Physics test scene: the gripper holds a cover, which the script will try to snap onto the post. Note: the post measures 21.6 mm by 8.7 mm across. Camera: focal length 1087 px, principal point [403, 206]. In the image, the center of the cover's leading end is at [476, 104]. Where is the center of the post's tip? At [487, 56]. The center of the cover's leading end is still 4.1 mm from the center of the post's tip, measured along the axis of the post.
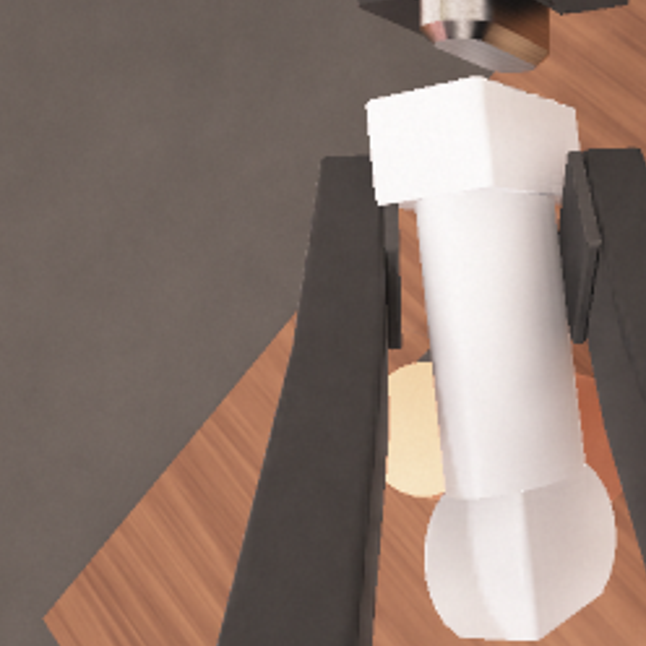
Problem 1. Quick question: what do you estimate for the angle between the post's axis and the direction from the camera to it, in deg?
77°

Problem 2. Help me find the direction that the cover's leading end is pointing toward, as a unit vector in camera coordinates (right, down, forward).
[-0.10, -0.99, 0.11]

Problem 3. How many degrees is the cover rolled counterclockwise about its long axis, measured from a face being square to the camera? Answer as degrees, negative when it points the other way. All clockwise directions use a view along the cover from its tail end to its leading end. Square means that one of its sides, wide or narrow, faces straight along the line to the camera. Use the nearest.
26

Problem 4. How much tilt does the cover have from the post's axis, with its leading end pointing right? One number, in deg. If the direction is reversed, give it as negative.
-6

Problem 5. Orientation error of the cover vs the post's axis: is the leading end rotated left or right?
Left

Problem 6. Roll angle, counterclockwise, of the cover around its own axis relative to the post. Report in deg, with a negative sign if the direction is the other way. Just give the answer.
0

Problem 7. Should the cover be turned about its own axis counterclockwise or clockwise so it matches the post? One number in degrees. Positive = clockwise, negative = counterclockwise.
0

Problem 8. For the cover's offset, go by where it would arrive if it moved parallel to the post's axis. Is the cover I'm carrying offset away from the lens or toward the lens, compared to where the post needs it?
It's offset away from the lens.

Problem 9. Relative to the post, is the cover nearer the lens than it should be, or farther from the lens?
Farther

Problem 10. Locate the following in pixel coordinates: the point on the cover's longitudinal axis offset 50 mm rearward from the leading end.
[525, 543]

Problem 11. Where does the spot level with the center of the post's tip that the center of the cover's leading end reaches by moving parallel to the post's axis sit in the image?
[476, 70]

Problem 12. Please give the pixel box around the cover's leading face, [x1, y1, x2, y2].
[362, 74, 577, 128]

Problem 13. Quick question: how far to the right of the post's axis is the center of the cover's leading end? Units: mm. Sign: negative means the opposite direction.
-1.2

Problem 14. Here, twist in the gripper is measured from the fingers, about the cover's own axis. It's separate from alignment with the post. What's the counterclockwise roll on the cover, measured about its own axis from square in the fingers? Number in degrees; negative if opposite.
31
